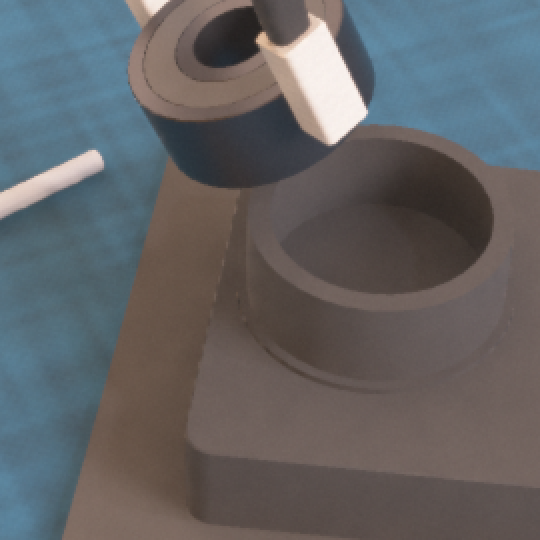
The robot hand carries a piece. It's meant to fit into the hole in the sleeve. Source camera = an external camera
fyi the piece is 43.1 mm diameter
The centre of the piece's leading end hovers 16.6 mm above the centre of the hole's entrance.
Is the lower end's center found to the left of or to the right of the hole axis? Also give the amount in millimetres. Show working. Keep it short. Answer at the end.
Lower end at x=269, y=104, hole at x=382, y=212
Gap along the axis ≈ 16.6 mm
Pushed straight in, it lands at x=268, y=167
Its miss has a component of 116.1 px left
Scale that way ≈ 5.07 px/mm
Offset = 116.1 / 5.07 = 22.9 mm
Answer: Left, 22.9 mm
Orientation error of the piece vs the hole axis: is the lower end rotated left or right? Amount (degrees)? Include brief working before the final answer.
Lower end at x=269, y=104
10 mm back along its center line: x=250, y=69
If it were straight, that would be at x=270, y=65
The difference has a component of 19.6 px left
At about 5.29 px/mm, that's 19.6 / 5.29 = 3.7 mm
Its back end leans asin(3.7 / 10) = 22° that way, so its lower end points right
Answer: Right, 22 degrees
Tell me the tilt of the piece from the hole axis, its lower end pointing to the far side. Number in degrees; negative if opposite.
+4
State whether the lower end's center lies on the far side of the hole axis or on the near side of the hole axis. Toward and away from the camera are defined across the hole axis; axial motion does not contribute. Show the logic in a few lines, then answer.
Lower end at x=269, y=104, hole at x=382, y=212
Gap along the axis ≈ 16.6 mm
Pushed straight in, it lands at x=268, y=167
Its miss has a component of 40.3 px to the far side
Scale that way ≈ 3.47 px/mm
Offset = 40.3 / 3.47 = 11.6 mm
Answer: Far side
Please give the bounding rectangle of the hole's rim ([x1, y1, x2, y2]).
[269, 138, 493, 294]
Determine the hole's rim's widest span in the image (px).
224 px
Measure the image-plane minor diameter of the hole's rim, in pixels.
155 px
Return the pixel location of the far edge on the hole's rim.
x=383, y=138
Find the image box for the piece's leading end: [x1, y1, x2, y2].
[166, 27, 374, 188]
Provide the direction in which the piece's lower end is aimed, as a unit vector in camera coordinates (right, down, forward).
[0.27, 0.67, 0.69]
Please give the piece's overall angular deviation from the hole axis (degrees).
22 degrees
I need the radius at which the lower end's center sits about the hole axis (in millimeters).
25.7 mm
